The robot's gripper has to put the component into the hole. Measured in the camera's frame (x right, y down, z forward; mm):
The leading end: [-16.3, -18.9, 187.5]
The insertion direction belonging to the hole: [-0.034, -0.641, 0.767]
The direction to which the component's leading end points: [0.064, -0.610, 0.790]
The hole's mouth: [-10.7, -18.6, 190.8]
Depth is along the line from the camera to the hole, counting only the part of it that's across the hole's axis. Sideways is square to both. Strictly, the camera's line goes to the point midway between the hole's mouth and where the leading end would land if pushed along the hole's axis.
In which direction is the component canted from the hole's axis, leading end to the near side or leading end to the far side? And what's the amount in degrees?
far side, 1.8°
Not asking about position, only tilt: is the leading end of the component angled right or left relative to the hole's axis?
right
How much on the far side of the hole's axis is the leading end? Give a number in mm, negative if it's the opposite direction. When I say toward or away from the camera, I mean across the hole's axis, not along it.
-1.9
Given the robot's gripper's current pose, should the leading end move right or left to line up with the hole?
right
